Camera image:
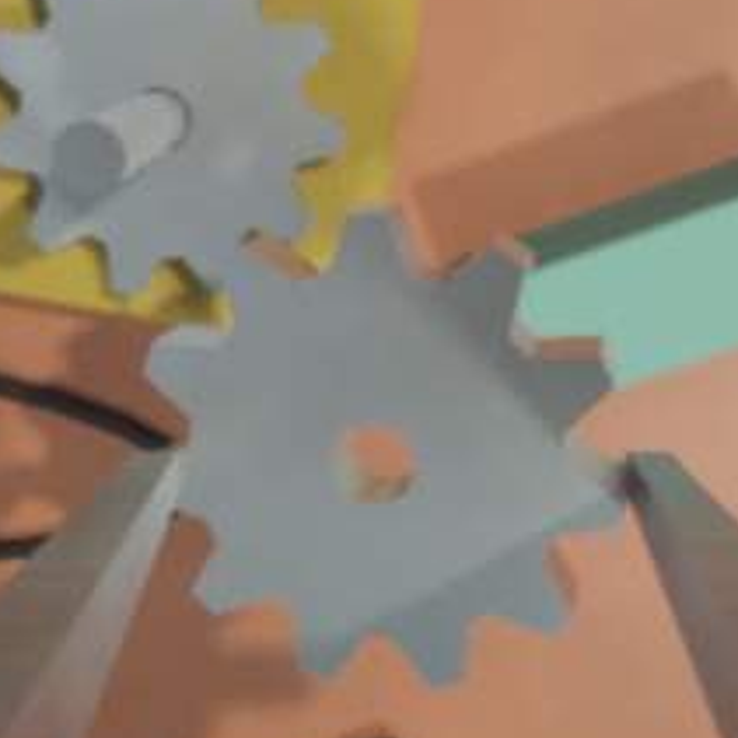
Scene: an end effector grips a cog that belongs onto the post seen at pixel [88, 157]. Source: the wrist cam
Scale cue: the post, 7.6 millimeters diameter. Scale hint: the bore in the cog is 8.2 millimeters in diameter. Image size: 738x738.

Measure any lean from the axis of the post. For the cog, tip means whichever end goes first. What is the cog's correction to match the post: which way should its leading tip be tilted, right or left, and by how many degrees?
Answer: Left, 11.4 degrees
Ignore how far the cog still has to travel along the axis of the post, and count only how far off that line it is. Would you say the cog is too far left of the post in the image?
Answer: No
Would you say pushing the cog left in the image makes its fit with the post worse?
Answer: No
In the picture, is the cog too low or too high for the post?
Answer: It's too low in the picture.
